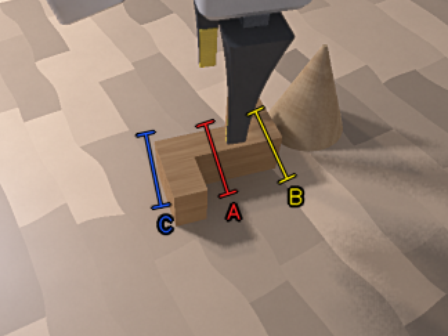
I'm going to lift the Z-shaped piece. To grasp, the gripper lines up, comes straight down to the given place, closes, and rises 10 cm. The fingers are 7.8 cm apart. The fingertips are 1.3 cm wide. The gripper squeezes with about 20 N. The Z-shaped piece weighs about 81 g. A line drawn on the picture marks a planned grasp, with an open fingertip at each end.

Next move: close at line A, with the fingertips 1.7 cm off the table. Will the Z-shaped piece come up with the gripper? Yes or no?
Yes
